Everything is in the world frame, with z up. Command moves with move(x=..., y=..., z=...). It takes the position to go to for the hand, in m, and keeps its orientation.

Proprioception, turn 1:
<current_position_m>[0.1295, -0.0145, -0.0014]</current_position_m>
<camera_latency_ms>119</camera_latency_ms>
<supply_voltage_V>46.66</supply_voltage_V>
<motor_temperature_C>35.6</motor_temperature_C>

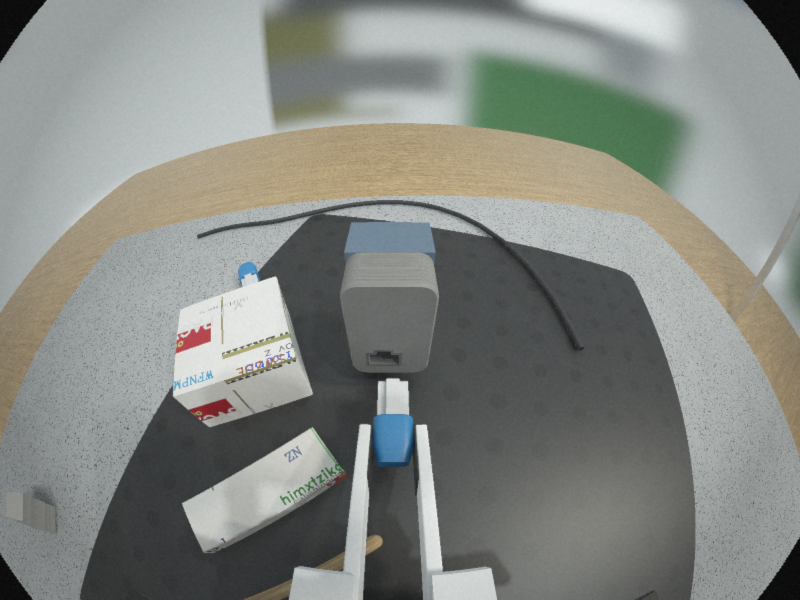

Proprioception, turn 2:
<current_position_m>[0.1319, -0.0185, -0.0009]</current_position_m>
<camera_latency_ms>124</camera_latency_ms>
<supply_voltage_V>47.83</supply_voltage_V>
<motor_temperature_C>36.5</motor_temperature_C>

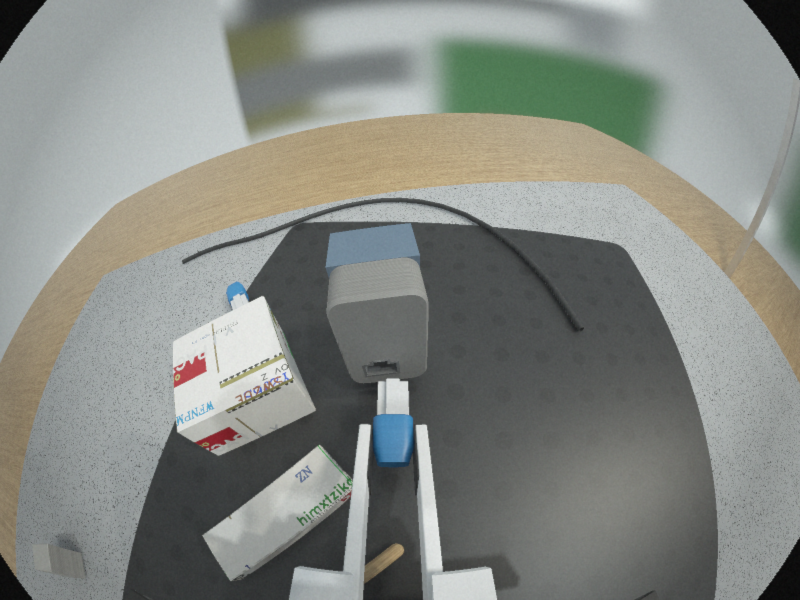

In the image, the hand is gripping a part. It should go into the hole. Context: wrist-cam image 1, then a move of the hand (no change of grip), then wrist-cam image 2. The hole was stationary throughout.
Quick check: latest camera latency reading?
124 ms
